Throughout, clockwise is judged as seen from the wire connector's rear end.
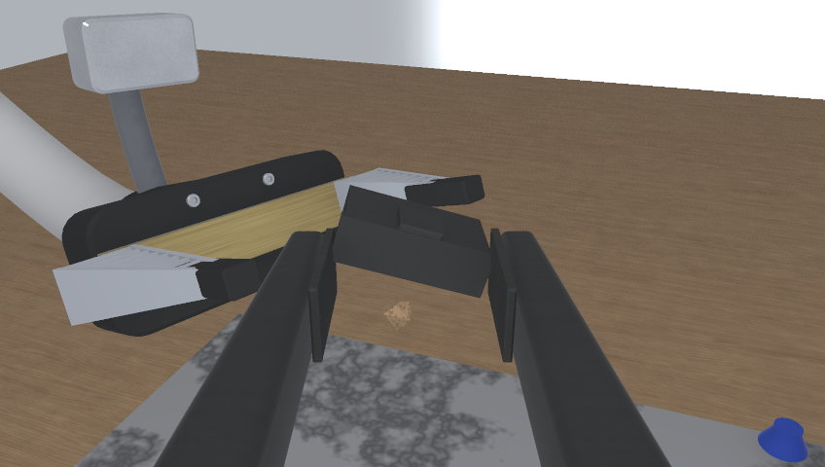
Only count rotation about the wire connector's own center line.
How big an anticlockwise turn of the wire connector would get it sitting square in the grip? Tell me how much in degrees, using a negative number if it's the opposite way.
+17
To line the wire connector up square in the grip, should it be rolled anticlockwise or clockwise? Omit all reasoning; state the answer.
Anticlockwise
